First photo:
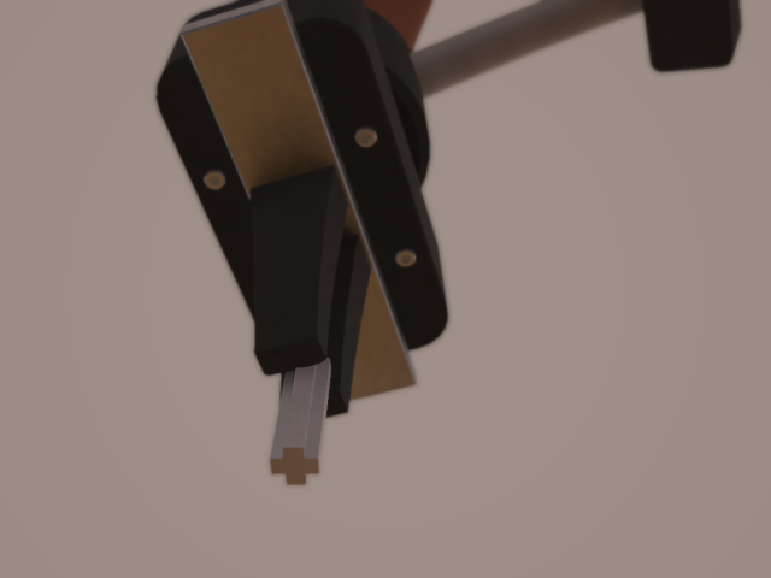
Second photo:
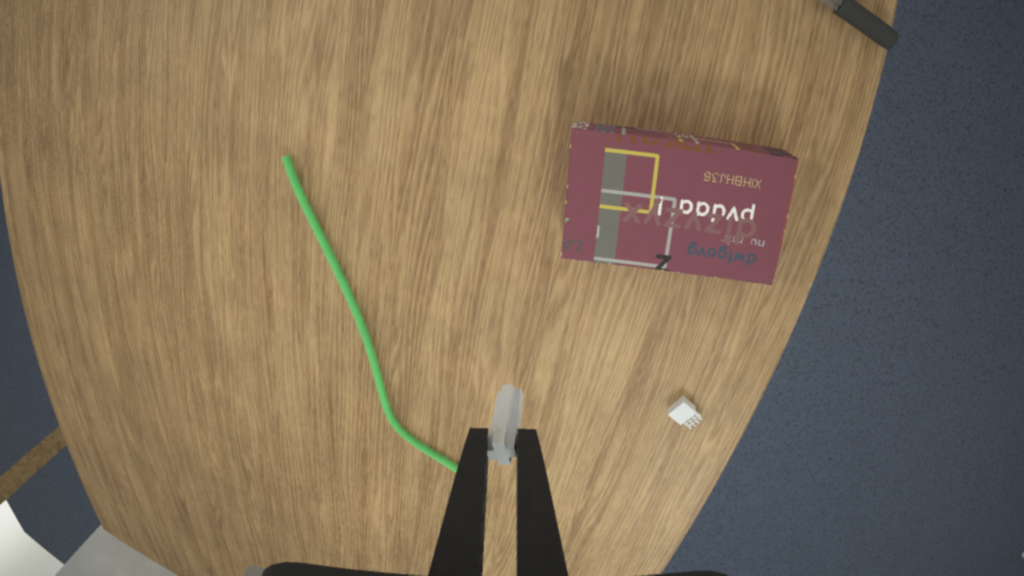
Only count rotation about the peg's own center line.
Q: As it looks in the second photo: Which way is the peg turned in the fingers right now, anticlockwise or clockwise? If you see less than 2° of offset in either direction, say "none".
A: anticlockwise
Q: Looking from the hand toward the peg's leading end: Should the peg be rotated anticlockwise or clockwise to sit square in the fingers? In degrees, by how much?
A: 15° clockwise
